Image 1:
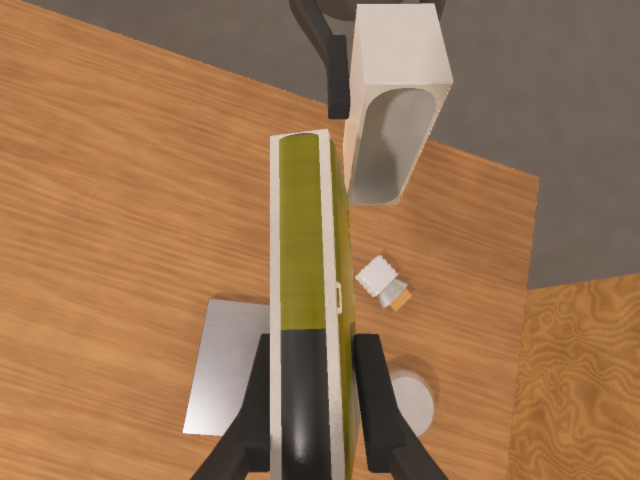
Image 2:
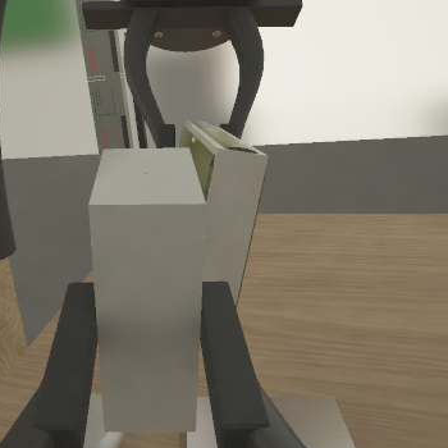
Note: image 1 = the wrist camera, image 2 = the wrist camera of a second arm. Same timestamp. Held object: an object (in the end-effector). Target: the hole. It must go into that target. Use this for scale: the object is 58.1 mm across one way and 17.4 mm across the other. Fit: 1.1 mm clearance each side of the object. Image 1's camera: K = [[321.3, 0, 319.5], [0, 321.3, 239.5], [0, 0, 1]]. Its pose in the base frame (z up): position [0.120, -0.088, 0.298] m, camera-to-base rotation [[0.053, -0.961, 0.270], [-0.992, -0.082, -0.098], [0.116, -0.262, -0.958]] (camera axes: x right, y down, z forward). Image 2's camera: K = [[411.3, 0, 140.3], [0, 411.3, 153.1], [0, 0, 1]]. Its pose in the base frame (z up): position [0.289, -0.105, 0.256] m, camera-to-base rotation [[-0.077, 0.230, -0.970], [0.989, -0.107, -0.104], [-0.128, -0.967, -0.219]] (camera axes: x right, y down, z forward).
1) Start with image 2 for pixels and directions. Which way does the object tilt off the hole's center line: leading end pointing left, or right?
right
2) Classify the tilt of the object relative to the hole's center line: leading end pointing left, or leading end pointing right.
right
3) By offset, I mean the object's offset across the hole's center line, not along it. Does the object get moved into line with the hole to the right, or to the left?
left
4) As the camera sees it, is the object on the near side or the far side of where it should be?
the far side
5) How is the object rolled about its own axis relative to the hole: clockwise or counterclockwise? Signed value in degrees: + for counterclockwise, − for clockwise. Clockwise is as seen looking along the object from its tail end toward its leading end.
10
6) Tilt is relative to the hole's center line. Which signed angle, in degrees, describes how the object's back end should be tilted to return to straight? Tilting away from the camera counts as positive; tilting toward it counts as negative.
-10°
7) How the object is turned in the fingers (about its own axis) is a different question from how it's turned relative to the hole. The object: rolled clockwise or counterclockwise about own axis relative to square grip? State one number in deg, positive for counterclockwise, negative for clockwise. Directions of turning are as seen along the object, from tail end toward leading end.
10
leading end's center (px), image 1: [317, 176]
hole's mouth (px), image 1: [385, 160]
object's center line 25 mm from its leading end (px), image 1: [320, 248]
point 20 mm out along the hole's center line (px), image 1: [391, 211]
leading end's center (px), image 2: [224, 240]
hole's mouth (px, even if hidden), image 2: [147, 249]
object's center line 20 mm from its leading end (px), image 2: [212, 219]
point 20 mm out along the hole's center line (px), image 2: [147, 215]
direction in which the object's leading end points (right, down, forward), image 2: [0.01, 0.18, -0.98]
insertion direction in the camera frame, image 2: [-0.01, 0.35, -0.93]
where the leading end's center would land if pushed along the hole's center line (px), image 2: [228, 251]
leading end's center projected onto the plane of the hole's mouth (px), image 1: [317, 162]
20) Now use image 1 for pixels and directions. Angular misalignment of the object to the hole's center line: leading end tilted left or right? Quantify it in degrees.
0°
